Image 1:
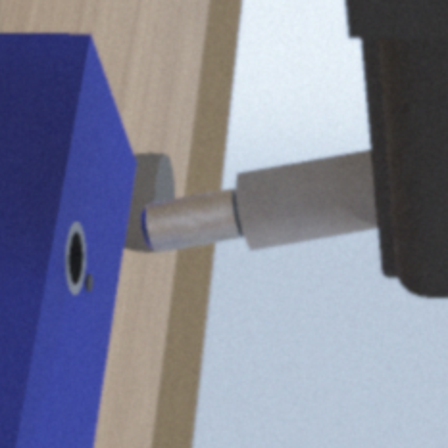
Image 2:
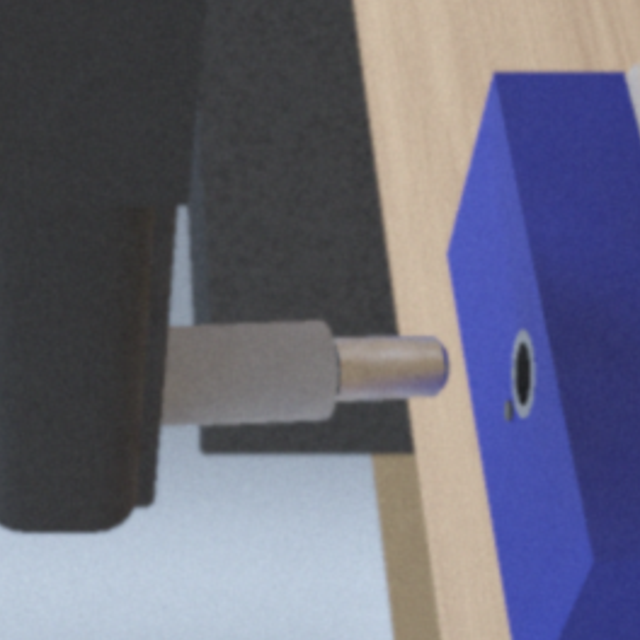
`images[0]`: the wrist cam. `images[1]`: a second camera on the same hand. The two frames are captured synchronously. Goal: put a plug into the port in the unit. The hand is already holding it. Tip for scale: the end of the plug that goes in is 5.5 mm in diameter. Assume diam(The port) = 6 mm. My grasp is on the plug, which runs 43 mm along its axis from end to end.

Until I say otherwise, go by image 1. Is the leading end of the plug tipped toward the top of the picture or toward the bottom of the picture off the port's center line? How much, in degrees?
Down, 10°

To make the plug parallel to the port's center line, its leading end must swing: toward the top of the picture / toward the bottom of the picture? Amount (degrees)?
Up, 10°

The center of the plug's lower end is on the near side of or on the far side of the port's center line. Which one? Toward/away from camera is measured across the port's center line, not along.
Near side

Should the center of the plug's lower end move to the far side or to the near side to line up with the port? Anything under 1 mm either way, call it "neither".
Far side
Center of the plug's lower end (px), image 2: (441, 365)
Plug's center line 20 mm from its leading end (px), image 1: (327, 197)

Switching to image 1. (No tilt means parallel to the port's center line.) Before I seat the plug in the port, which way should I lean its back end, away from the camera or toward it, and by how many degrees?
Away from the camera, by 2 degrees.

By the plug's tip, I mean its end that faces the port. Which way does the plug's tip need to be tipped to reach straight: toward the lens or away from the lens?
Toward the lens, by 2°.
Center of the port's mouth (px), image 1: (75, 258)
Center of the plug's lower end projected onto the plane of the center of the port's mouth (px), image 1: (70, 229)

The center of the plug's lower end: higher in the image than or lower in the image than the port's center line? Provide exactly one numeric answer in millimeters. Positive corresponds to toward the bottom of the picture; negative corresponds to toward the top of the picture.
-3

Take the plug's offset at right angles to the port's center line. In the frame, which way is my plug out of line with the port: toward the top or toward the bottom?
top
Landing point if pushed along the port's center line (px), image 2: (534, 365)
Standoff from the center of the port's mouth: 8 mm
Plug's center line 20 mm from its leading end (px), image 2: (222, 374)
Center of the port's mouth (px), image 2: (523, 373)
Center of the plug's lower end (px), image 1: (146, 229)

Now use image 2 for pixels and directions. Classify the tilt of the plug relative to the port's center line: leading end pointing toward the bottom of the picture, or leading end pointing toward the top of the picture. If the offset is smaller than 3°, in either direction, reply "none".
none

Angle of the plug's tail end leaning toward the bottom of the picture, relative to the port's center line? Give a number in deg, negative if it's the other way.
2
